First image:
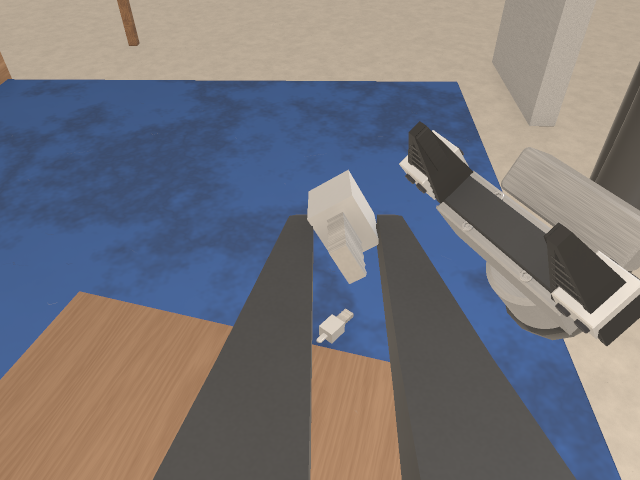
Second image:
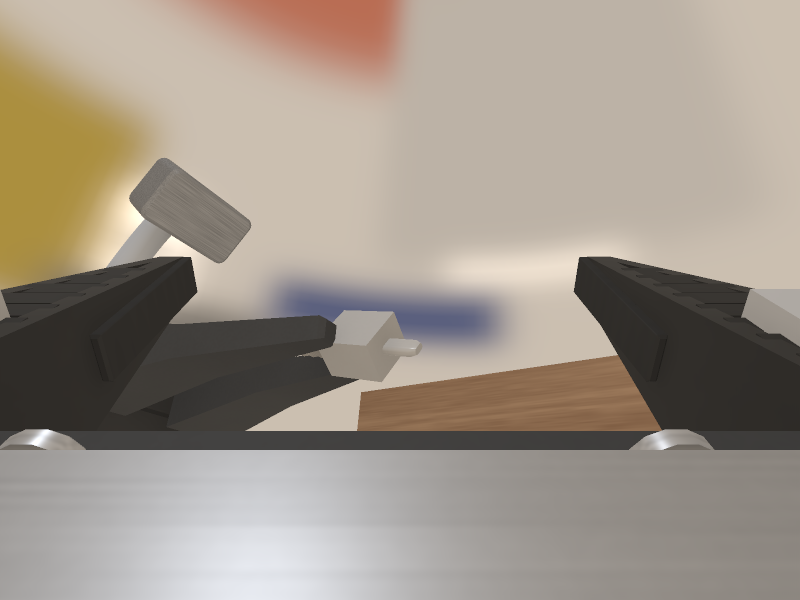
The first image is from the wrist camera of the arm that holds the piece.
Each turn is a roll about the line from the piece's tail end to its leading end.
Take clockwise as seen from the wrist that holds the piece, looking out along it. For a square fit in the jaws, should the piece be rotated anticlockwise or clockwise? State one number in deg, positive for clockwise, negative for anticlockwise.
30

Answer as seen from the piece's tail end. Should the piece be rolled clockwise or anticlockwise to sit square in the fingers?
Clockwise
